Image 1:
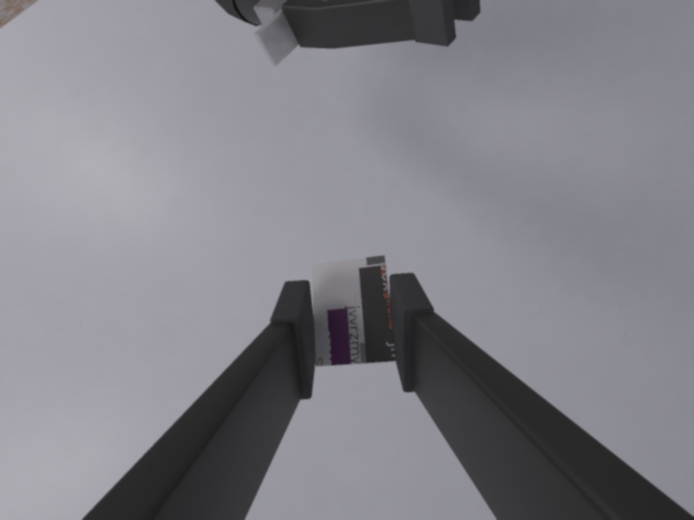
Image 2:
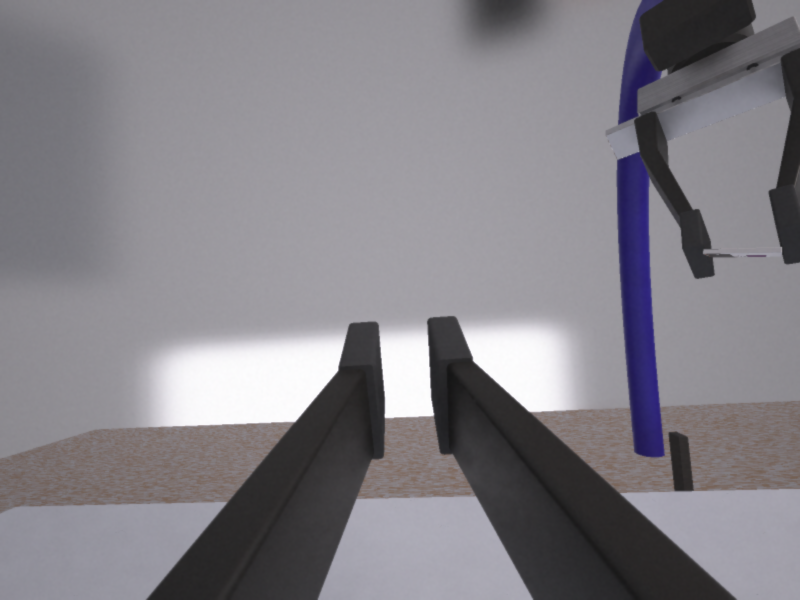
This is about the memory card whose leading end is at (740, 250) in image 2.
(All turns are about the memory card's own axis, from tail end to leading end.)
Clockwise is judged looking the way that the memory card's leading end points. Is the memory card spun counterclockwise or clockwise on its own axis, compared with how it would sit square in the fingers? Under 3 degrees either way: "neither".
counterclockwise
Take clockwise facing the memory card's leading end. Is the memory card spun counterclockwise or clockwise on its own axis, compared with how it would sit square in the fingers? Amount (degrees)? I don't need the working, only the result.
12.3 degrees clockwise
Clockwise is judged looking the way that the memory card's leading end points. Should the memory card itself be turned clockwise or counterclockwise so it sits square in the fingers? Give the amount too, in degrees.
12.3 degrees clockwise
